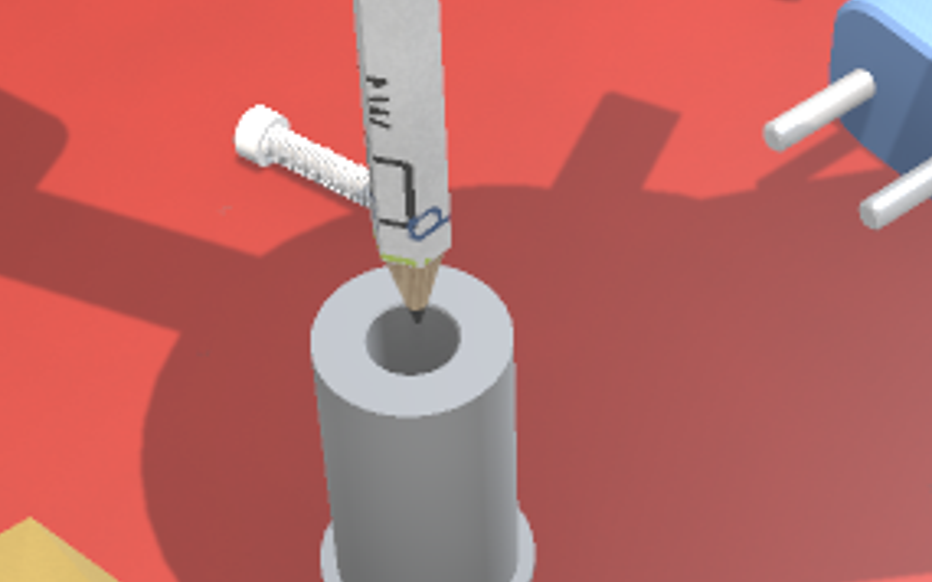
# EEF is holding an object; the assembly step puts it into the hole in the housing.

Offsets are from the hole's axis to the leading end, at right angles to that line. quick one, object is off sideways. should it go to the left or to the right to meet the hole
to the left
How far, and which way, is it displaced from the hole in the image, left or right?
1 mm right
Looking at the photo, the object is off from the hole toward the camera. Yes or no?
Yes
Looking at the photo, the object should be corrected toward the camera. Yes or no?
No
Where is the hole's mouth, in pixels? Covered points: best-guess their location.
(411, 337)
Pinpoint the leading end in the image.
(417, 321)
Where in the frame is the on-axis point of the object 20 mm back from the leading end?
(409, 193)
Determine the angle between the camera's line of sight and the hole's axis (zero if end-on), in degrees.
41
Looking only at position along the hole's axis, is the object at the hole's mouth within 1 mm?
No
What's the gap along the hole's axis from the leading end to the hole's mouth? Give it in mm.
6 mm
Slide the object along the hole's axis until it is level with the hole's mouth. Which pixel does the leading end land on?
(420, 357)
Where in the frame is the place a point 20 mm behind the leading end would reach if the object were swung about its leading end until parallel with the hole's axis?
(409, 193)
